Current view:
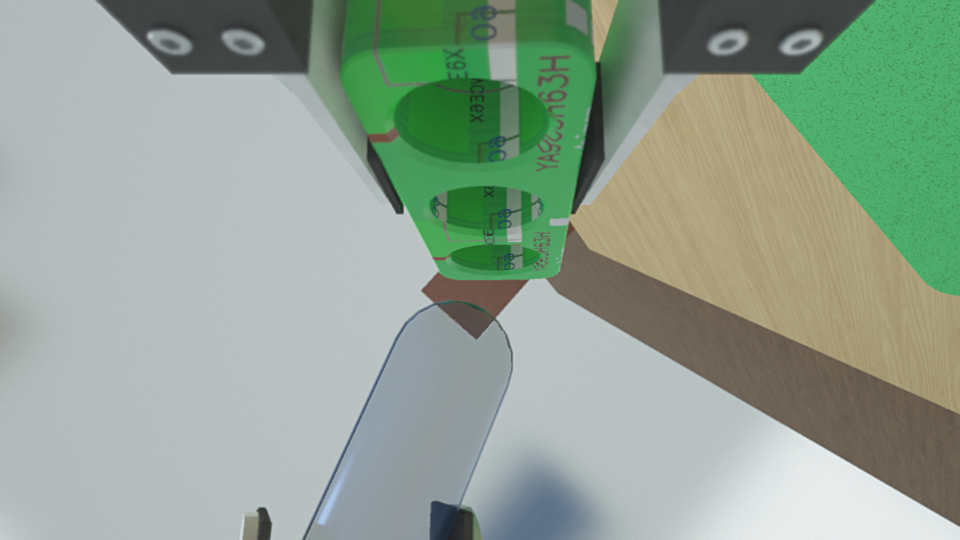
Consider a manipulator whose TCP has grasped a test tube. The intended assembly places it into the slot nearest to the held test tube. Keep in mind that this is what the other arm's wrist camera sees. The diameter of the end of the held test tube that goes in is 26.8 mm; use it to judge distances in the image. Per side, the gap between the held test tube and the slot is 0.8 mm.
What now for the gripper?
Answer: Tilt the test tube's back end 22° right and 3° closer to the camera, pivoting on its tip. Move the test tube 2.3 mm right and 6.6 mm farther from the camera. Then slide it straight in.
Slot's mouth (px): (486, 213)
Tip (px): (475, 306)
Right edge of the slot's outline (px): (543, 214)
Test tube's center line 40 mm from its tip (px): (399, 482)
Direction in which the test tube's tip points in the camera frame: [0.39, -0.89, 0.23]
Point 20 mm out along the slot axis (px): (485, 291)
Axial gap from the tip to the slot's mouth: 25.4 mm
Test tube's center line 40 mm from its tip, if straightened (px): (473, 500)
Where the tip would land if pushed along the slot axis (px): (477, 202)
